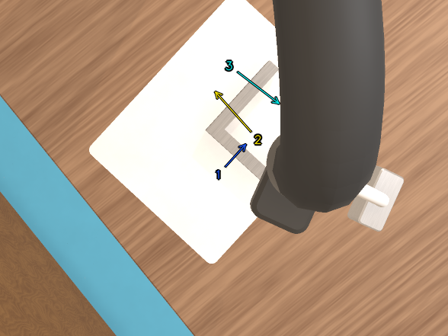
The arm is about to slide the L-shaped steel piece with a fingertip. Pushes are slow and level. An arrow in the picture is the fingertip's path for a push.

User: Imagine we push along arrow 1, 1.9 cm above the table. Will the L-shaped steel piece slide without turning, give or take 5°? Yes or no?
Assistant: No
